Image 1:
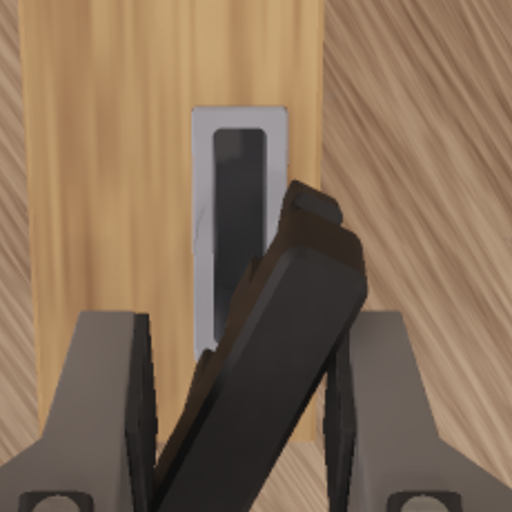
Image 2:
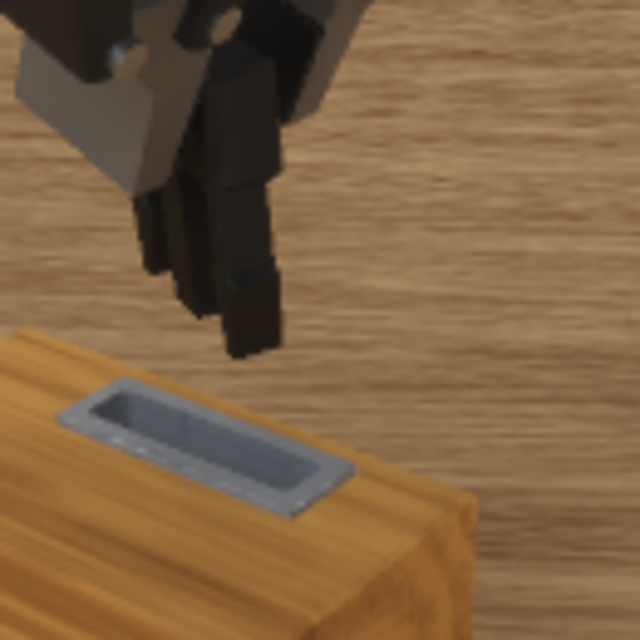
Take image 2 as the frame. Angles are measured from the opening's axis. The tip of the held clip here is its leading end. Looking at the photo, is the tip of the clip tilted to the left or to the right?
To the right.
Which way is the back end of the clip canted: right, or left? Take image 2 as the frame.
It's canted left.
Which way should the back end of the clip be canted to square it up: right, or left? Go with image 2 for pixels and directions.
It should be canted right.
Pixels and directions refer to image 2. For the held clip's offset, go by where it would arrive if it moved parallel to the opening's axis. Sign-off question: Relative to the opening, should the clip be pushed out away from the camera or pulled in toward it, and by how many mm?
In toward the camera, 2.9 mm
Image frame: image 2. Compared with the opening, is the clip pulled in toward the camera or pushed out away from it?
Pushed out
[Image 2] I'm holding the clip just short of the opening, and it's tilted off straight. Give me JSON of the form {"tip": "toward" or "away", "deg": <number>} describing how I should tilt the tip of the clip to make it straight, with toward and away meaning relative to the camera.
{"tip": "toward", "deg": 1.6}
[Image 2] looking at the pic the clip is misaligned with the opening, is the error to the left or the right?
to the right
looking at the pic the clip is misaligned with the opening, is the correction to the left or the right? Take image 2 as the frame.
to the left
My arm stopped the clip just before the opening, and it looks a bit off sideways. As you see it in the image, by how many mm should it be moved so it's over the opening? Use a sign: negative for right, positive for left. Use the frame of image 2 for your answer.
+2.3 mm
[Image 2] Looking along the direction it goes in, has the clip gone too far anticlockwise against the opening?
No
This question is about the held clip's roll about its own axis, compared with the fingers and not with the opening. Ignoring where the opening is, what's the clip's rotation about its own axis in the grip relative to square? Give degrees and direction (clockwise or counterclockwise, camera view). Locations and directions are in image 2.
26.0° clockwise
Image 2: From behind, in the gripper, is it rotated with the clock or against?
with
